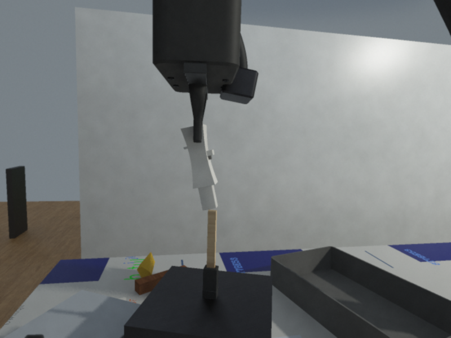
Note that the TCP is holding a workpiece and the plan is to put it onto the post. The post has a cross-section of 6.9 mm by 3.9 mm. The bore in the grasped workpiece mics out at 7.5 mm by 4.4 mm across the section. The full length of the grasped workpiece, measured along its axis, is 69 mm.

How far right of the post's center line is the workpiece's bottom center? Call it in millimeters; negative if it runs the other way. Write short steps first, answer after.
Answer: Bottom at [210, 208], post at [212, 210]
Gap along the axis ≈ 2.2 mm
Pushed straight on, it lands at [210, 210]
Its miss has a component of 2.1 px left
Scale that way ≈ 1.19 px/mm
Offset = 2.1 / 1.19 = 1.8 mm
=> -1.8
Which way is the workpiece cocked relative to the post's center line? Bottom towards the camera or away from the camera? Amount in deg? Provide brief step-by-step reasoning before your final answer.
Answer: If it were straight, the workpiece would be seen about 76° from end-on
It's seen about 79° from end-on
Its rear end leans 79 - 76 = 3° away from the camera, so its bottom points towards the camera
=> towards, 3 deg
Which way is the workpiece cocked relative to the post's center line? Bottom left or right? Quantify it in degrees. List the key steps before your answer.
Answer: Bottom at [210, 208]
50 mm back along its center line: [198, 149]
If it were straight, that would be at [211, 148]
The difference has a component of 13.3 px left
At about 1.22 px/mm, that's 13.3 / 1.22 = 10.9 mm
Its rear end leans asin(10.9 / 50) = 13° that way, so its bottom points right
=> right, 13 deg
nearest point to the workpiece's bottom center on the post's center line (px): [212, 207]
